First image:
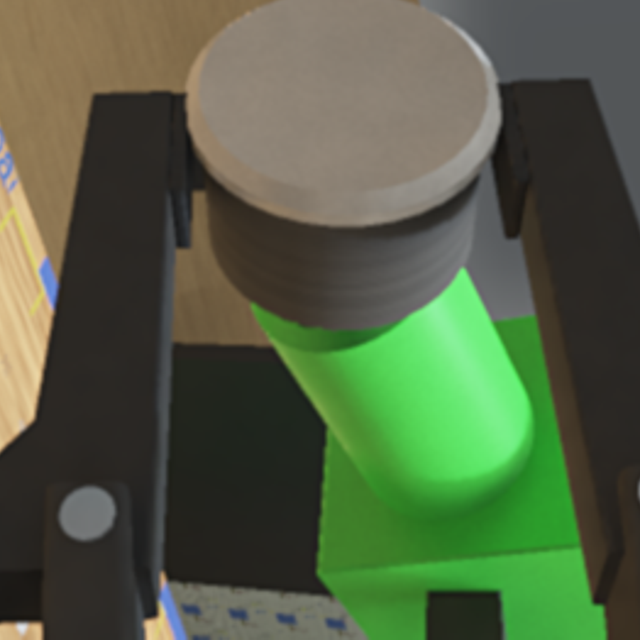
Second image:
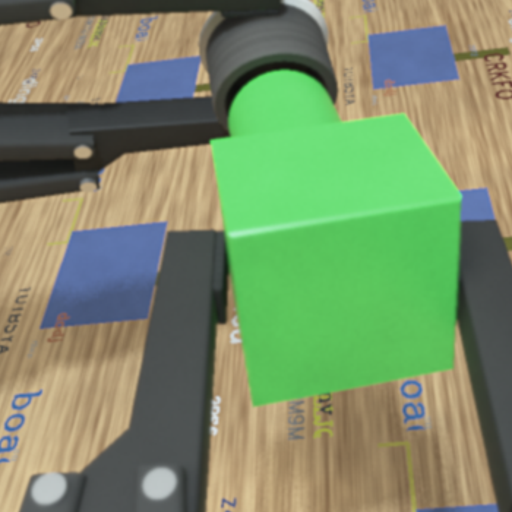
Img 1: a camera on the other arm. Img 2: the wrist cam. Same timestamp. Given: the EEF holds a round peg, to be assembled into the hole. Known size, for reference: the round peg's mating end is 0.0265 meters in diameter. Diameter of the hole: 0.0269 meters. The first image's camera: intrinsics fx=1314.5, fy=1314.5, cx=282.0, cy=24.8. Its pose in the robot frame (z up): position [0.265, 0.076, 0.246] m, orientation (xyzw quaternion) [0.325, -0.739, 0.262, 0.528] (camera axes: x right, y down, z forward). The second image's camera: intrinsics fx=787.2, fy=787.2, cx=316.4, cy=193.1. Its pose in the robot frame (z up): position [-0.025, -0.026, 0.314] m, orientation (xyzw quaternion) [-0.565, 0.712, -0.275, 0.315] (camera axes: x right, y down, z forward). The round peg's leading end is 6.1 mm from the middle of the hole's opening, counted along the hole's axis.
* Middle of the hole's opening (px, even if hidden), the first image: (339, 222)
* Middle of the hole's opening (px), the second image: (276, 100)
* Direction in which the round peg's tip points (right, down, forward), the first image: [-0.38, -0.71, -0.60]
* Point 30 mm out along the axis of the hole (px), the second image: (297, 191)
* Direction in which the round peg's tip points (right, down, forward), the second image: [-0.20, -0.50, 0.84]
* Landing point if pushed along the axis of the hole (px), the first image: (339, 222)
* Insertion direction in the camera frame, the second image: [-0.19, -0.78, 0.60]
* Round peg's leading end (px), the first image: (339, 253)

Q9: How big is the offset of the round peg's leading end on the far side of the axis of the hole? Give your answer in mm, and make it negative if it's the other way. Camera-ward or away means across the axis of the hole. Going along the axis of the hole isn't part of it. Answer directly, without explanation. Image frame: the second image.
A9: 0.0

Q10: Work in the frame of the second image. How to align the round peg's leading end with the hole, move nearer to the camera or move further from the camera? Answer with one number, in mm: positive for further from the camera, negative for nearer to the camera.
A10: 0.0
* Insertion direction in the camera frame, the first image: [-0.02, -0.75, -0.66]
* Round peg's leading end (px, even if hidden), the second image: (280, 117)

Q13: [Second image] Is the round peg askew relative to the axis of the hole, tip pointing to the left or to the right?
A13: Left

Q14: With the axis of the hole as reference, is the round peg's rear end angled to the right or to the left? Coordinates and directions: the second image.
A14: Right

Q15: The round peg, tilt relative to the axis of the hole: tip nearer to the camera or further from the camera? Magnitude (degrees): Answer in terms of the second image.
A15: 21° further
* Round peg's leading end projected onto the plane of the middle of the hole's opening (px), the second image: (276, 100)
